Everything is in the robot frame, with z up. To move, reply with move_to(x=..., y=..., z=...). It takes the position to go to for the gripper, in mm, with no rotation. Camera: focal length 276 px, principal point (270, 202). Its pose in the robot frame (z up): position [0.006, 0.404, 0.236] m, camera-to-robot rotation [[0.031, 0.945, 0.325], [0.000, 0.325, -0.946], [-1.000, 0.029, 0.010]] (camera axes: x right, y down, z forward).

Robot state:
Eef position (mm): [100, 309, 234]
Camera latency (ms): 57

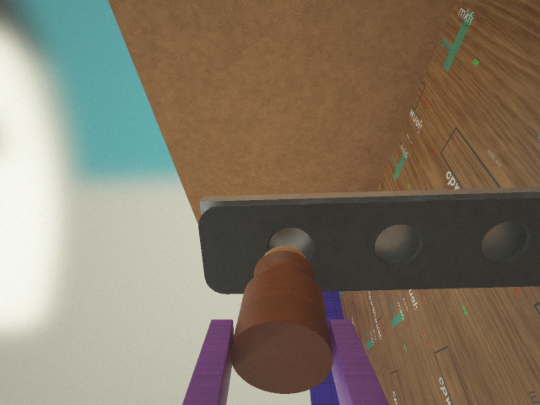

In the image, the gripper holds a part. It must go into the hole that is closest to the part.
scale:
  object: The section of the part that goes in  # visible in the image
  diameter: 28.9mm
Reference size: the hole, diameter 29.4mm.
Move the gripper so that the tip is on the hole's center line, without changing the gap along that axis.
move_to(x=97, y=309, z=229)
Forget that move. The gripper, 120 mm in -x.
move_to(x=-20, y=309, z=234)
